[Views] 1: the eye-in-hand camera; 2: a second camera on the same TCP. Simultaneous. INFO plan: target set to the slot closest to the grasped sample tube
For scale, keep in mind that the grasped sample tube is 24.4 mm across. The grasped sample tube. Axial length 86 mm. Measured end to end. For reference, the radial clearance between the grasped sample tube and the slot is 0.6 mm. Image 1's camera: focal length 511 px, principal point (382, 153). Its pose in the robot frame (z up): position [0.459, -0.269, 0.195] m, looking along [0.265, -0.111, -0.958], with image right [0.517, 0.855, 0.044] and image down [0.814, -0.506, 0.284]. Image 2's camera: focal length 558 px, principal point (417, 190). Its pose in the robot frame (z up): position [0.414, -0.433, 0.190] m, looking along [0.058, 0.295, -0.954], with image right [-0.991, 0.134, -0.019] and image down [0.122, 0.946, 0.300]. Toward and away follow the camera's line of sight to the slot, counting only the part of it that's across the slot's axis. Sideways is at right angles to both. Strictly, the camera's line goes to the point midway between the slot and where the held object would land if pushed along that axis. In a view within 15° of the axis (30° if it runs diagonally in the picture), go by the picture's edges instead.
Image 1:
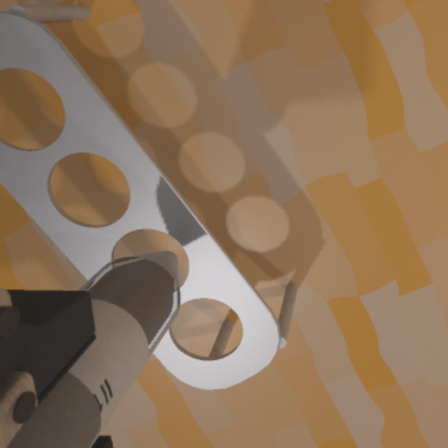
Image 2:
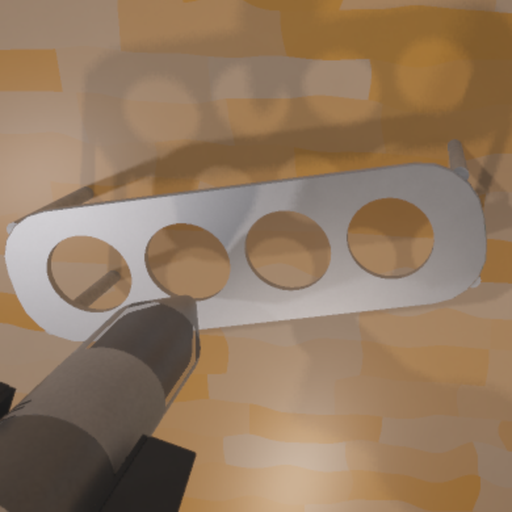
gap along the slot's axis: 6.6 mm
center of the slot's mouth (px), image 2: (187, 263)
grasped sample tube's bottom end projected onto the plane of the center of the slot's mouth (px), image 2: (195, 293)
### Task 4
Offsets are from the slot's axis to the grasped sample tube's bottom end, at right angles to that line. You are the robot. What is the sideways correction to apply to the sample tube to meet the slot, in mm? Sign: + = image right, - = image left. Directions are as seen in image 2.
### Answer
-7.7 mm
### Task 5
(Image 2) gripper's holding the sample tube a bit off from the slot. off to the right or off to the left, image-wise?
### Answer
to the right
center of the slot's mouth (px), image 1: (150, 263)
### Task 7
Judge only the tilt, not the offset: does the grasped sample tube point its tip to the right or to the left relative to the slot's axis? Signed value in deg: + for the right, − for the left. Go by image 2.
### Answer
0
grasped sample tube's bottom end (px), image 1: (168, 259)
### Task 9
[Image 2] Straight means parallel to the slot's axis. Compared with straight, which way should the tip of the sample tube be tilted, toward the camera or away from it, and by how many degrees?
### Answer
Toward the camera, 2°
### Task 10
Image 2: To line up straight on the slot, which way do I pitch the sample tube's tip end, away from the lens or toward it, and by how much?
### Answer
Toward the lens, 2°
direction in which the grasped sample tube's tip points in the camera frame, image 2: [-0.01, -0.27, 0.96]
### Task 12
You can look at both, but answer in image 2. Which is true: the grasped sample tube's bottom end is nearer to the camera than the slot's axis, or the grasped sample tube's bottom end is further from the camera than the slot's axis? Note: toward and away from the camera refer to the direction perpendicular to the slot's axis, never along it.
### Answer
further
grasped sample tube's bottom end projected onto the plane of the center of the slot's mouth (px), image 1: (175, 249)
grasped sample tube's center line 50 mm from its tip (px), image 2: (90, 418)
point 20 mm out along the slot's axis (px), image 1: (124, 296)
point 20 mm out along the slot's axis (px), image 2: (156, 295)
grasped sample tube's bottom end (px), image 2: (186, 304)
